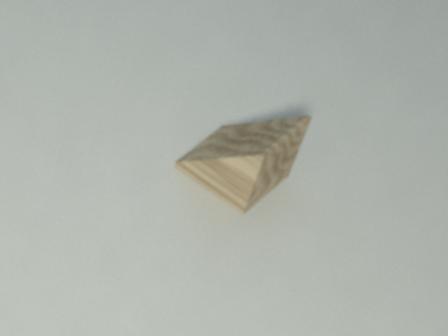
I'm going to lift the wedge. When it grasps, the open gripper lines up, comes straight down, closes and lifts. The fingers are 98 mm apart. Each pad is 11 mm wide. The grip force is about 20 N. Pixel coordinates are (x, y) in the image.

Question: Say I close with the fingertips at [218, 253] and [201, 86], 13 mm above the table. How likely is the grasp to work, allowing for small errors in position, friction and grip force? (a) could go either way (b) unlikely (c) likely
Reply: b
